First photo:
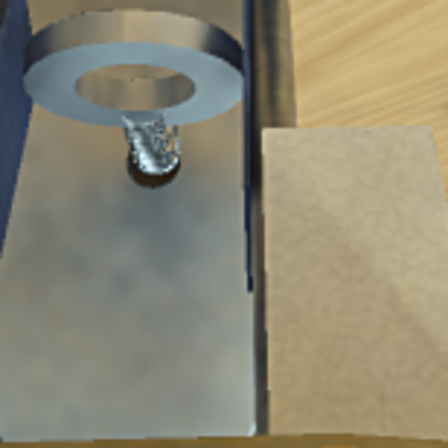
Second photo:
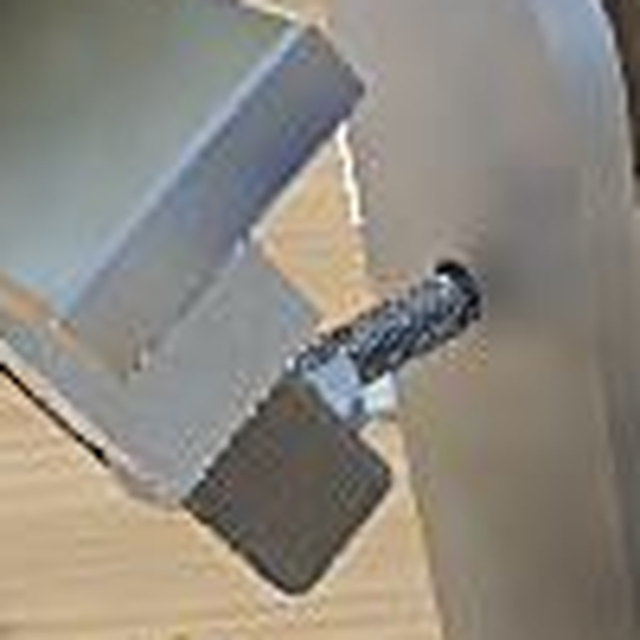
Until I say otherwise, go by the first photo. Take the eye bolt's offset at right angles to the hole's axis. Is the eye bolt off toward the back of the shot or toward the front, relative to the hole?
Toward the back
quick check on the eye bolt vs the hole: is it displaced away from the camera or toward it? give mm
away from the camera, 1.0 mm
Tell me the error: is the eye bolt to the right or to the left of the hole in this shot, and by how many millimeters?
To the right, 0.7 millimeters
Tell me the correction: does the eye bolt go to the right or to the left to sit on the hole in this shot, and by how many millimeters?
To the left, 0.7 millimeters
